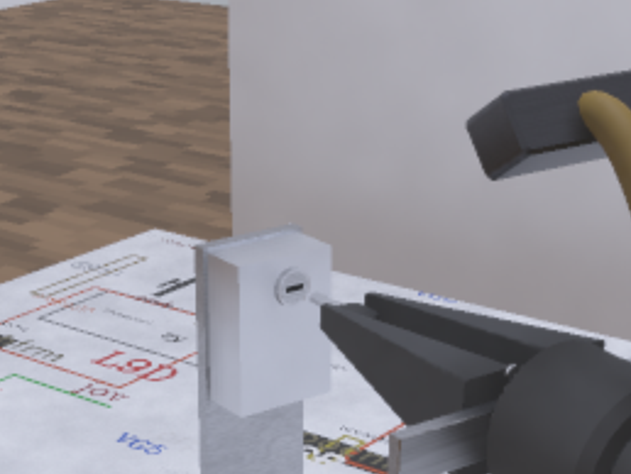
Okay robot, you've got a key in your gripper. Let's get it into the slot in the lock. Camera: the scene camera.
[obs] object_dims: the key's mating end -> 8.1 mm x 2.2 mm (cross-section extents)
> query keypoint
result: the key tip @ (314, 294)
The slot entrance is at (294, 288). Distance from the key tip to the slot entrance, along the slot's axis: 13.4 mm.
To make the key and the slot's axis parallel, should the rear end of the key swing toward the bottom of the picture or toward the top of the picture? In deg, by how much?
up, 4 degrees
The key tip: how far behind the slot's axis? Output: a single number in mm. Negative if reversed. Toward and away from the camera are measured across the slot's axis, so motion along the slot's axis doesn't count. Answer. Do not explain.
0.4
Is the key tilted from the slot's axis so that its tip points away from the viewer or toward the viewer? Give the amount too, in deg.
Unclear from this view: probably between 16 degrees toward and 12 degrees away. A closer look or another angle would help.
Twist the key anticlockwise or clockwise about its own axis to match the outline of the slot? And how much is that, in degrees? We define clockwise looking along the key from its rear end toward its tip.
Hard to tell from this view: probably between 29 degrees clockwise and 11 degrees anticlockwise. A closer look or another angle would help.
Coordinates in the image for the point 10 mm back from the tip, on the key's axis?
(326, 301)
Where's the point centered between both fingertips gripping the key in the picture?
(344, 309)
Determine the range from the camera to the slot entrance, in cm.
69.5 cm
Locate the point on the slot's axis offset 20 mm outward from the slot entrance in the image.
(322, 301)
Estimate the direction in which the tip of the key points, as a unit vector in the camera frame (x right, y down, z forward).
[-0.43, -0.29, 0.86]
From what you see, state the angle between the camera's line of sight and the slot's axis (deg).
40 degrees
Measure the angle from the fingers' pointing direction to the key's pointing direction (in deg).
8 degrees
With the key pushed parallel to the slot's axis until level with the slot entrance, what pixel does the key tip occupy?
(296, 286)
